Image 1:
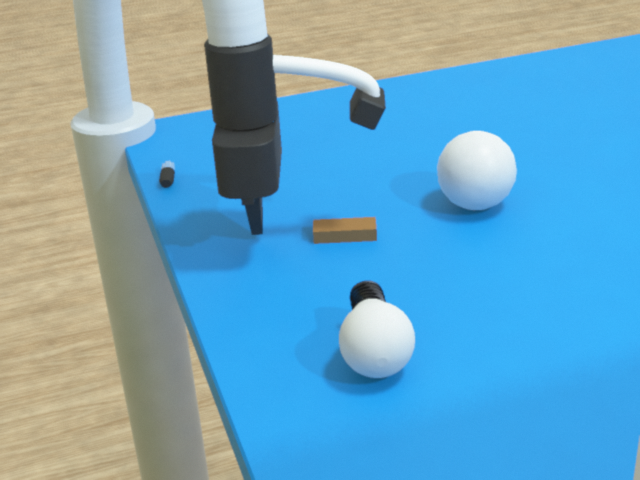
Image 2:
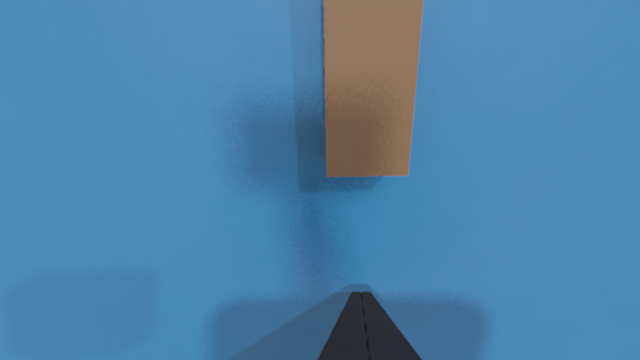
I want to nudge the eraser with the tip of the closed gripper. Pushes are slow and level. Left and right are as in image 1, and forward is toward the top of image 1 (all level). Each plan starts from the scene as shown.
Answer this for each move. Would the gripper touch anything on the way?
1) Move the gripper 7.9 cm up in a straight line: No.
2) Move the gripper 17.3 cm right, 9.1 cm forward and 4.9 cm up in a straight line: No.
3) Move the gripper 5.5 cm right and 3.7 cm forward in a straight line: No.
